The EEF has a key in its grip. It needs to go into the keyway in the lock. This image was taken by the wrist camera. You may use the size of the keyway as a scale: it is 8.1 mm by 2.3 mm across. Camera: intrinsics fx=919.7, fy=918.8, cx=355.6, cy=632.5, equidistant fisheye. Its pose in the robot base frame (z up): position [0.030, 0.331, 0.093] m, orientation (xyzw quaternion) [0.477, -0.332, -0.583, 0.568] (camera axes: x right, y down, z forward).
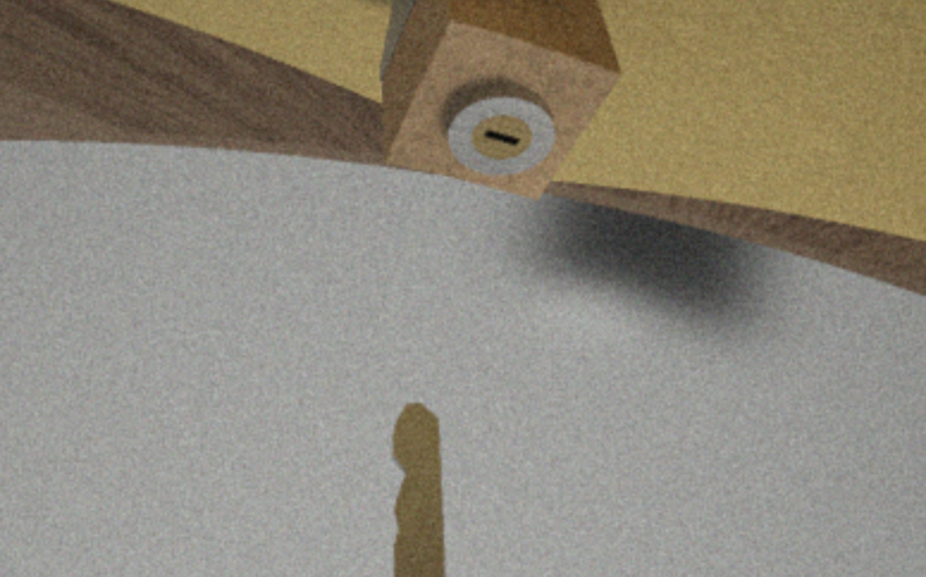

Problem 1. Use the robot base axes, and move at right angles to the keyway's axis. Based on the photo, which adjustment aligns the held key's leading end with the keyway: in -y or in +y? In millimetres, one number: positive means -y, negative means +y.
+24.8
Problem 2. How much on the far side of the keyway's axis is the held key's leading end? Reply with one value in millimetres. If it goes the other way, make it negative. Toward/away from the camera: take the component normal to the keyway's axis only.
-16.4
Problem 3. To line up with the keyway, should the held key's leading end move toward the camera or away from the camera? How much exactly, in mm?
Away, 16.4 mm
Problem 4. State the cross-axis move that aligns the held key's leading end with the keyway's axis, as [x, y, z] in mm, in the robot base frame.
[-7.8, -24.8, 3.8]
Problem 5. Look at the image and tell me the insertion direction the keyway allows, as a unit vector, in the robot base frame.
[-0.63, 0.08, -0.78]
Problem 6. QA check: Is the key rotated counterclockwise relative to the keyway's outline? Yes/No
Yes
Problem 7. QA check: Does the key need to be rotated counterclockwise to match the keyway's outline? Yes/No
No
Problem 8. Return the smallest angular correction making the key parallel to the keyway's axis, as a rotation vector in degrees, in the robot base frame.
[0, 0, 0]
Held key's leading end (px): (414, 406)
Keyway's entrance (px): (501, 137)
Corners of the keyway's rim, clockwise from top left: (487, 129), (520, 138), (516, 145), (483, 136)
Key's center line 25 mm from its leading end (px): (418, 550)
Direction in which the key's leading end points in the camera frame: [0.00, -0.95, 0.32]
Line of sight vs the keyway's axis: 41°
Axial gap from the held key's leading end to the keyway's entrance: 81.8 mm
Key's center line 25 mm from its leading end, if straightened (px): (418, 550)
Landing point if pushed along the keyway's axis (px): (400, 88)
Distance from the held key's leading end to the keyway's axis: 26.2 mm
